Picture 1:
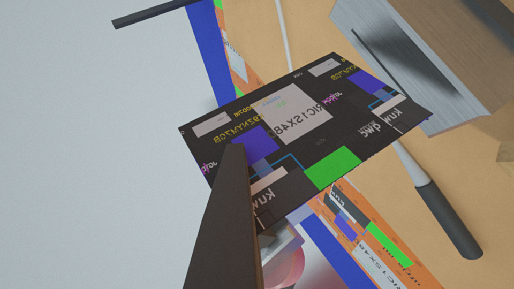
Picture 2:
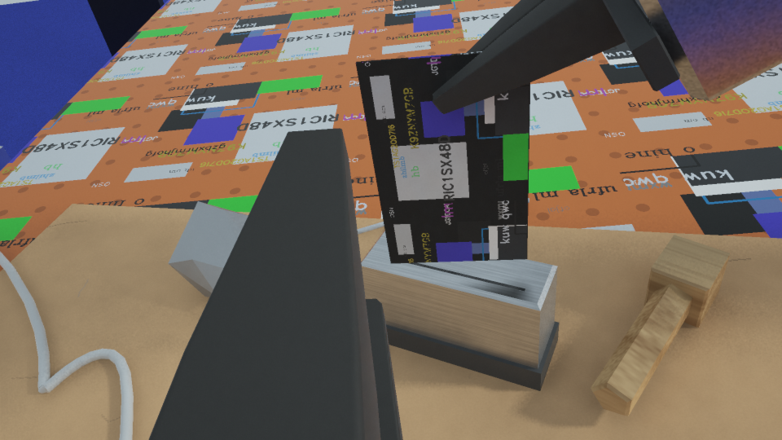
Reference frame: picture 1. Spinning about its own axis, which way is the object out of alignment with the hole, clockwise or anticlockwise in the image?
It's out anticlockwise.
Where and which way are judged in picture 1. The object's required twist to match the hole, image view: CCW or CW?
CW
